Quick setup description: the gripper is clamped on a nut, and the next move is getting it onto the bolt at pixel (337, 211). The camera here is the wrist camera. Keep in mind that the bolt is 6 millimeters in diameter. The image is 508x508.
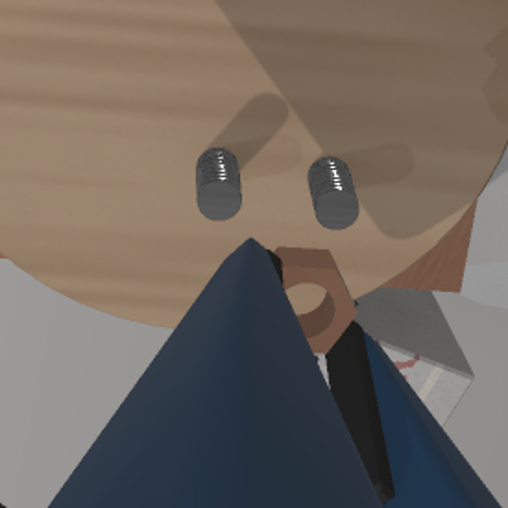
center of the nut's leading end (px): [298, 288]
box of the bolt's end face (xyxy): [315, 191, 359, 230]
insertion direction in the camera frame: [-0.02, -0.31, 0.95]
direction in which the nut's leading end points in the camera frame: [-0.07, -0.21, 0.98]
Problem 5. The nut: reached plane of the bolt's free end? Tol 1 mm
no
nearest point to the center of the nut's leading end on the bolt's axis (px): [366, 326]
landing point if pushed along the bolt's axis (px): [279, 178]
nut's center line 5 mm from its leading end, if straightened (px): [302, 314]
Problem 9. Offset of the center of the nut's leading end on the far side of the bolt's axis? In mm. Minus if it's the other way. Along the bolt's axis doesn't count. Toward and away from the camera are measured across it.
-6.3
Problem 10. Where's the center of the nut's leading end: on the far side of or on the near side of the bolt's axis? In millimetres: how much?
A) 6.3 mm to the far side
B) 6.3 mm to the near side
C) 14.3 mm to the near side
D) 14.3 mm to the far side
B
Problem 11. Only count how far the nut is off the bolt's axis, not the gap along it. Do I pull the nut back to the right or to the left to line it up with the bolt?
right
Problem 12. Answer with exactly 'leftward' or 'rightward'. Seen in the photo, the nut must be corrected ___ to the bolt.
rightward
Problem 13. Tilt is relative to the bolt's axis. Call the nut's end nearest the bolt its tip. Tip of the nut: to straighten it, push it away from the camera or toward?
Toward
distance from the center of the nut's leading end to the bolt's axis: 9.0 mm
